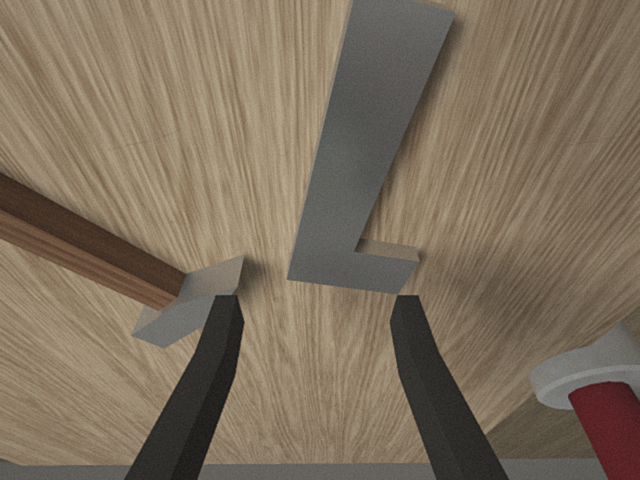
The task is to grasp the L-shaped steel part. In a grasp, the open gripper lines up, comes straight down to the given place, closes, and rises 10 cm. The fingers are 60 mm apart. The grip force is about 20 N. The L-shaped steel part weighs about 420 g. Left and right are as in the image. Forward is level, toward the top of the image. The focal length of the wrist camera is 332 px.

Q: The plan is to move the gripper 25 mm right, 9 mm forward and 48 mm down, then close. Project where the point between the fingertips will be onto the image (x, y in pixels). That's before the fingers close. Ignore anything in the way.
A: [369, 214]

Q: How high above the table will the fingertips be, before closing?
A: 4 mm

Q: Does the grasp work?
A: No
